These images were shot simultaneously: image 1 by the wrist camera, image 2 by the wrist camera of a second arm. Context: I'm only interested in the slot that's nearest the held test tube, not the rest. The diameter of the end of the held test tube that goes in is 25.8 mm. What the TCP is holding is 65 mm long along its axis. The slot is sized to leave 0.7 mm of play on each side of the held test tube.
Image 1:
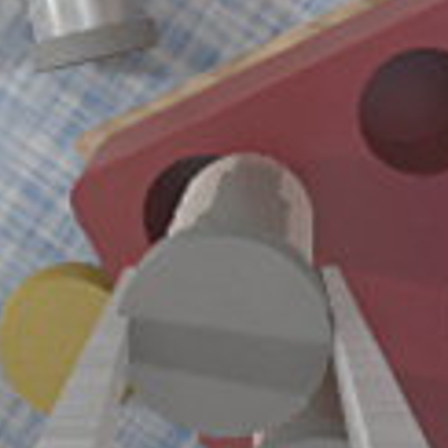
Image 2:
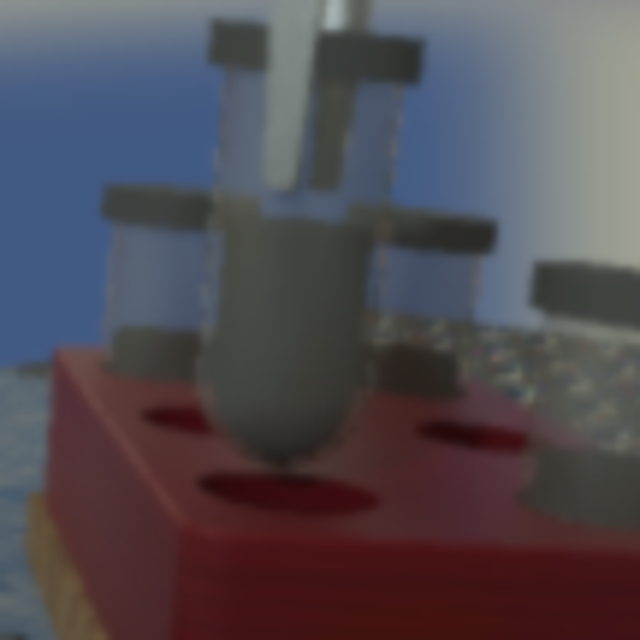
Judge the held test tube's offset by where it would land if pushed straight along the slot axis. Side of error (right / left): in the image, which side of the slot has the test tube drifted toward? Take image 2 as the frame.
Left
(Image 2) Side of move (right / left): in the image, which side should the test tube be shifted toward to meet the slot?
Right
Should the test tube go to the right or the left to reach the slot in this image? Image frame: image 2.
The right
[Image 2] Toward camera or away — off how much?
9.8 mm away from the camera.
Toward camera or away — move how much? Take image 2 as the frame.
9.8 mm toward the camera.
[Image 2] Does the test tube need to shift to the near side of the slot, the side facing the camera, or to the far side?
near
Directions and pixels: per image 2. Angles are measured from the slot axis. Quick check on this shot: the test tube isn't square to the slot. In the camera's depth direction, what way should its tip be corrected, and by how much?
Toward the camera, 2°
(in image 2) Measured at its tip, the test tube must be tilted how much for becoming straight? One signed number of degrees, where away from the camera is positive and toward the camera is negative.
-2°
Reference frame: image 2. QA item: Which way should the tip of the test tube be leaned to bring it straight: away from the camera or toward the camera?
The tip should be leaned 2° toward the camera.
